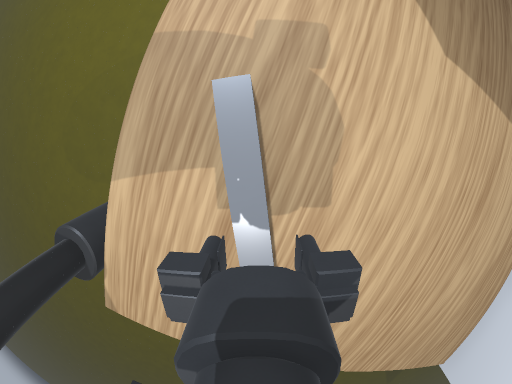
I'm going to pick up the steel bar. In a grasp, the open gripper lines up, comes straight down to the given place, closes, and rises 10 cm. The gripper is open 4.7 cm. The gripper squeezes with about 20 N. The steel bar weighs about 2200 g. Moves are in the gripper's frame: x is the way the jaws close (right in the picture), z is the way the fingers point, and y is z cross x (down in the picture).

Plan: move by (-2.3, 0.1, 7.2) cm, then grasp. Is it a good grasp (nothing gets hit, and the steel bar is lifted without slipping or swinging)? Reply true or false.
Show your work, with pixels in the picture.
Open fingertips: (213, 216) and (261, 216)
Their height above the table: 2.5 cm
Way in: a finger hits the steel bar at (262, 207).
Answer: false

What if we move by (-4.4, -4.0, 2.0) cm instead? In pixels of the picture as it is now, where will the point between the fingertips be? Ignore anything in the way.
(199, 187)

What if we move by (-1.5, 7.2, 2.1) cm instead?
(244, 309)

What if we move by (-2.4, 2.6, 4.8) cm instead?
(234, 251)

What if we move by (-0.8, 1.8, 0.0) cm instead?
(248, 273)
